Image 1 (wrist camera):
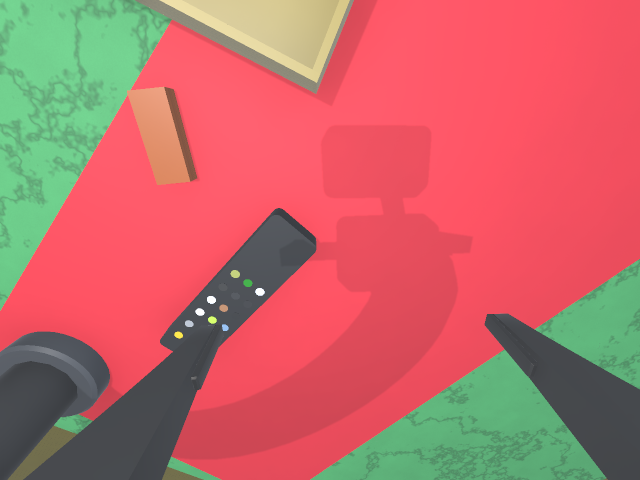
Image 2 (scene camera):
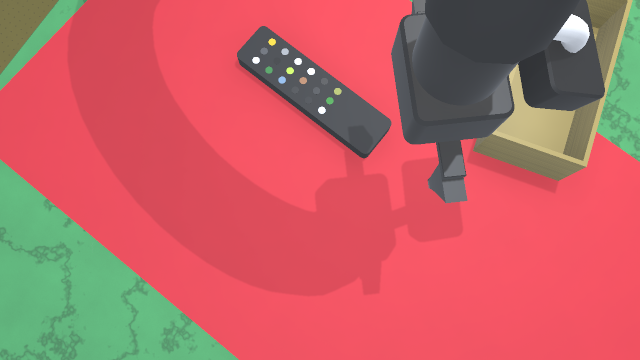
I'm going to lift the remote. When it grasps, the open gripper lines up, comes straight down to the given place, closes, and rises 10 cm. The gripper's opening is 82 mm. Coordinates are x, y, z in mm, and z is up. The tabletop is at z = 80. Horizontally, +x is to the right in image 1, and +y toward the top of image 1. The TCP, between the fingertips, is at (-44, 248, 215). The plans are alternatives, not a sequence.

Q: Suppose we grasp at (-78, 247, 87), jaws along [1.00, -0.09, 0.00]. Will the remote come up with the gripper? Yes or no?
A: No

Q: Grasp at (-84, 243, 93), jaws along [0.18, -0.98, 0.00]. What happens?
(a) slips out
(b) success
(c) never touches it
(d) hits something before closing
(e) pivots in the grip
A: d
